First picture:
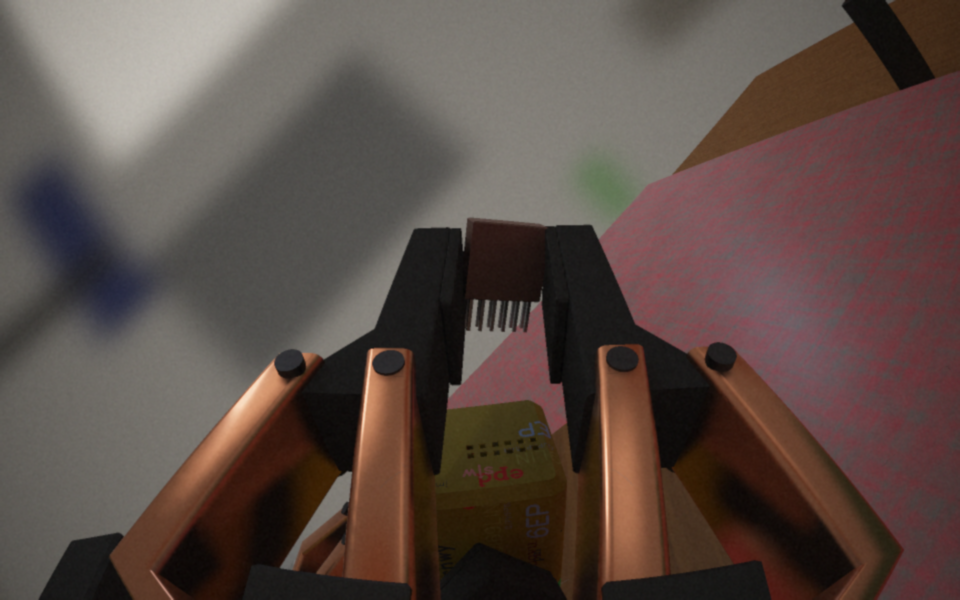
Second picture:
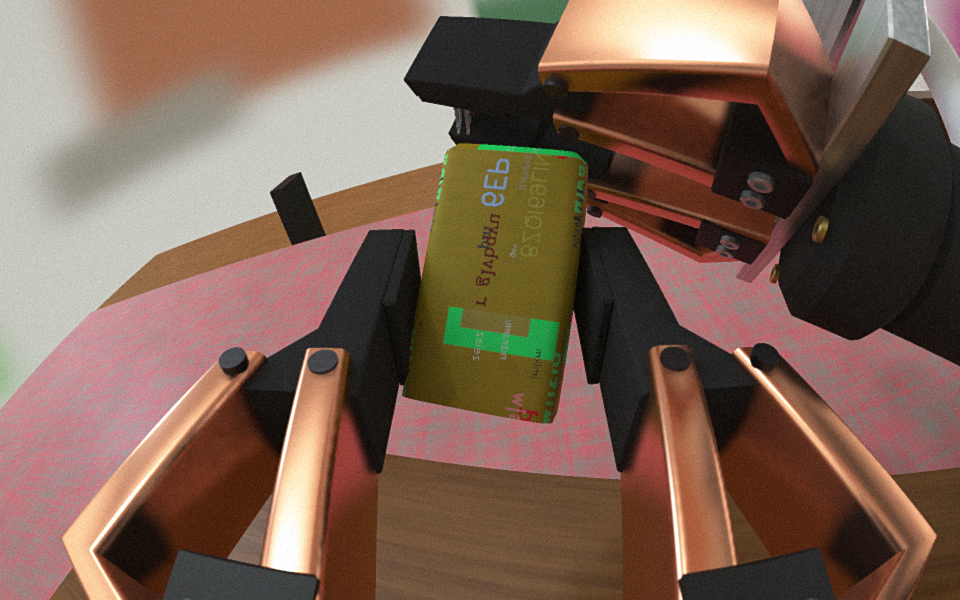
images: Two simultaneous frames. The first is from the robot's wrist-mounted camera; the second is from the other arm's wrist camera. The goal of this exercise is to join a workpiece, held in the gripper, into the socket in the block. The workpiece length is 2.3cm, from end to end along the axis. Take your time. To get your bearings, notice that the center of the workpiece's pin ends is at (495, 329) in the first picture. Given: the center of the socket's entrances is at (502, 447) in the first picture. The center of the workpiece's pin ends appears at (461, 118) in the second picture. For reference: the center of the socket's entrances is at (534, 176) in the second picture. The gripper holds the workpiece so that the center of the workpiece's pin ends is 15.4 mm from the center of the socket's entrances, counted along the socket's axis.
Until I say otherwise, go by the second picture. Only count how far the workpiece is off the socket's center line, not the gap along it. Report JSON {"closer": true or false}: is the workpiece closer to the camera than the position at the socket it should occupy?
{"closer": false}
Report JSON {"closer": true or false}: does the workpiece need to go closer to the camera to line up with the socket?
{"closer": true}
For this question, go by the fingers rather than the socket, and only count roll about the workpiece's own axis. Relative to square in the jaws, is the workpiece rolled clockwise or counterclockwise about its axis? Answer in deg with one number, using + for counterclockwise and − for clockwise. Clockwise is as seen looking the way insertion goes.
16
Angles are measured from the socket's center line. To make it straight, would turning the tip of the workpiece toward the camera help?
No
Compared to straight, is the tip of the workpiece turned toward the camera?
Yes
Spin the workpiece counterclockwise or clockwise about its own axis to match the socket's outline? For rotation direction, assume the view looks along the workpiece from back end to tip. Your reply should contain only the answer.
Clockwise
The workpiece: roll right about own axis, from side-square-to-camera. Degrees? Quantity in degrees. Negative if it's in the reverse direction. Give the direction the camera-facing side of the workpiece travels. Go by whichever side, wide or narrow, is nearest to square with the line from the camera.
-9
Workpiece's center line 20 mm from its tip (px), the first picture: (506, 238)
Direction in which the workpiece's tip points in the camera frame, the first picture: [-0.11, 0.96, 0.27]
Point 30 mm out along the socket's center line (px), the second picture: (548, 71)
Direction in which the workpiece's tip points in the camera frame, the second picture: [-0.08, 0.95, -0.31]
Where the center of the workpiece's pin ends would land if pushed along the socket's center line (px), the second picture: (450, 173)
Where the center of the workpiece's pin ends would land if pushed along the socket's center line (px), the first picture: (499, 387)
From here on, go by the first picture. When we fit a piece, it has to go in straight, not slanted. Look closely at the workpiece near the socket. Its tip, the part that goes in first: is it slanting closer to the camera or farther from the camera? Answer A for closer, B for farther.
A
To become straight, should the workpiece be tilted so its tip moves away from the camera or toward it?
It should be tilted so its tip moves away from the camera.
